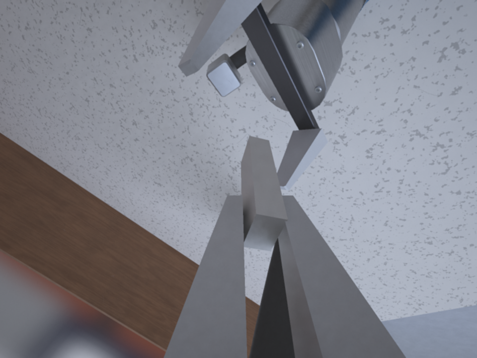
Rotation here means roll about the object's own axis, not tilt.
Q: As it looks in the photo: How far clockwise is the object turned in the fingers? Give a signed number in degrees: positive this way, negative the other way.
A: 14
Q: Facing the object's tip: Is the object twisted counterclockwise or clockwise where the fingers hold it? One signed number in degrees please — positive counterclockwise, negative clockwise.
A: 14
